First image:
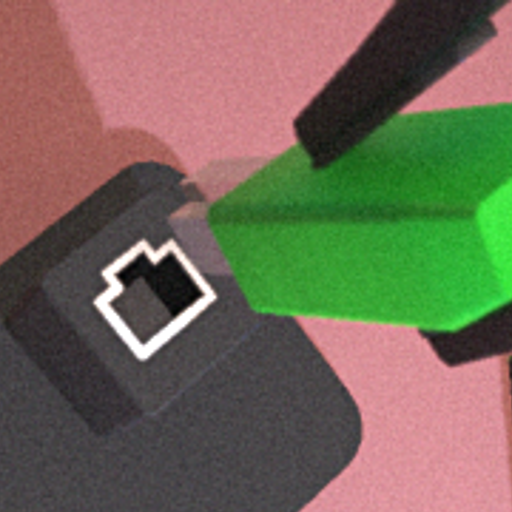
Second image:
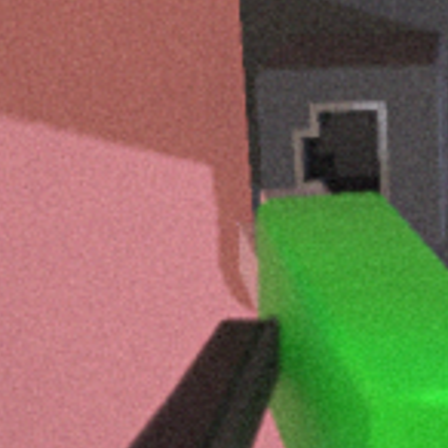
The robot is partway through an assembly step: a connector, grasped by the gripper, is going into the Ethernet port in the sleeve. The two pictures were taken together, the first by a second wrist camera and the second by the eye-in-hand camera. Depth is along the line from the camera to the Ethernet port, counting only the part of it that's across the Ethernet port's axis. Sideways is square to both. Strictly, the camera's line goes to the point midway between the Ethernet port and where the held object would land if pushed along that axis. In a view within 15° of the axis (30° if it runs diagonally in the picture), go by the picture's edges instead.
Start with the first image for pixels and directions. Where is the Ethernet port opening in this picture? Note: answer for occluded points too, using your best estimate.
(156, 299)

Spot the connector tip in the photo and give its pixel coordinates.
(218, 218)

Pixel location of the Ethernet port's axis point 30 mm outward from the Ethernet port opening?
(232, 239)

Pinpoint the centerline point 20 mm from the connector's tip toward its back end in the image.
(318, 217)

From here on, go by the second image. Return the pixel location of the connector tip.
(293, 242)

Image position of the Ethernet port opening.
(349, 158)

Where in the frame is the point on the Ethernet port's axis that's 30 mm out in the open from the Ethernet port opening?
(321, 230)

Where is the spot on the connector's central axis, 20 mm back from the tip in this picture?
(332, 310)

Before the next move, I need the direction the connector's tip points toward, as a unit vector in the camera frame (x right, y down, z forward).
[-0.29, -0.24, 0.93]

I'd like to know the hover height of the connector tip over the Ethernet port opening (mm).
32

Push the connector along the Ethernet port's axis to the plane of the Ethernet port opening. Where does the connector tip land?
(328, 164)

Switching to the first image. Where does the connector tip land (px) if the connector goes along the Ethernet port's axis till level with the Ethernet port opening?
(140, 285)

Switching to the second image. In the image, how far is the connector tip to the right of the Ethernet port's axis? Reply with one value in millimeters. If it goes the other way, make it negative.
-2

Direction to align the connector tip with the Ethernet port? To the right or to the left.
Right

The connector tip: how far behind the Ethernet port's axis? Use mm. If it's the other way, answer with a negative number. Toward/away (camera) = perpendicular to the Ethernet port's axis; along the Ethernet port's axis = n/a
+2

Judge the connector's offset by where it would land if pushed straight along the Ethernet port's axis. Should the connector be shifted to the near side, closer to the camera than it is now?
Yes

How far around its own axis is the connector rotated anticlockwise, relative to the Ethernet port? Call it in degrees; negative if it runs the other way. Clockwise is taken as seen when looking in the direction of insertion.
-2.7

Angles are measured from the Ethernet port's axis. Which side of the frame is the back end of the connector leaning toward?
Right

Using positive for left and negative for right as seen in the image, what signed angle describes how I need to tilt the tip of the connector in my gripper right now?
-16.3°

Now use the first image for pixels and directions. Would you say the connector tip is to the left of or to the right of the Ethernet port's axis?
Left

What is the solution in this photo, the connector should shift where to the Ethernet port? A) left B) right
B
